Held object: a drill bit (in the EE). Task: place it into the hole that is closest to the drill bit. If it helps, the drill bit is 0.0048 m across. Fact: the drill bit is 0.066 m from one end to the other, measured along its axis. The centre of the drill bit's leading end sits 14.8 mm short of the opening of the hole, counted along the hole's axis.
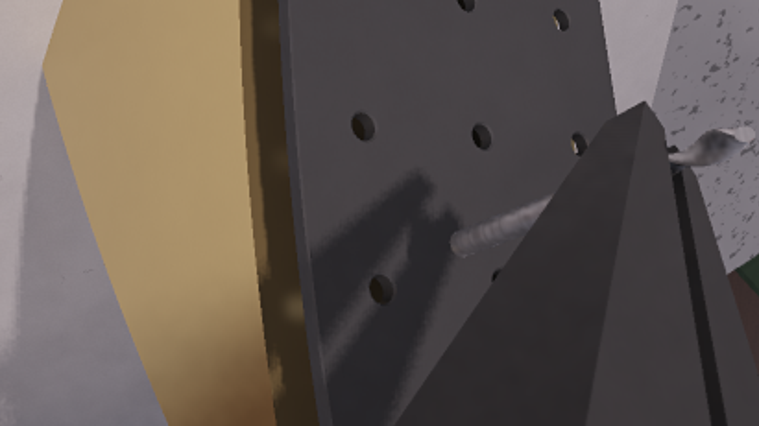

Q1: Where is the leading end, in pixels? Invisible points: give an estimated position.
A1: (459, 244)
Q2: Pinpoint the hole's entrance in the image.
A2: (382, 289)
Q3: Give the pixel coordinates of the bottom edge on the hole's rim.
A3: (386, 303)
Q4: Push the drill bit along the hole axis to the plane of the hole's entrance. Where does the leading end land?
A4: (408, 257)
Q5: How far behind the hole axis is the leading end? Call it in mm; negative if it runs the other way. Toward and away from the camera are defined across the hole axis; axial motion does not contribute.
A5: +7.7
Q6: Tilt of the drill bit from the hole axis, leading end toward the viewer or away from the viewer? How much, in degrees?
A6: away, 5.3°
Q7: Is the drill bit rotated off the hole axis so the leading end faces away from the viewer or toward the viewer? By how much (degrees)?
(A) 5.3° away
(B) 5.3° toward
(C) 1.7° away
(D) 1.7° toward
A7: A
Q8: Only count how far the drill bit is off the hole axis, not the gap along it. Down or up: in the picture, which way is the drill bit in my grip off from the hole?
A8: up
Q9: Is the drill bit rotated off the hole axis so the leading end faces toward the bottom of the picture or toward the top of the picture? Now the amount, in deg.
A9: down, 3.6°
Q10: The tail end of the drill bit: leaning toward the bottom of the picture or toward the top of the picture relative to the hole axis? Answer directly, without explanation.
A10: up
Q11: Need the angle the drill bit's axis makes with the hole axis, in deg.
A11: 6.4°
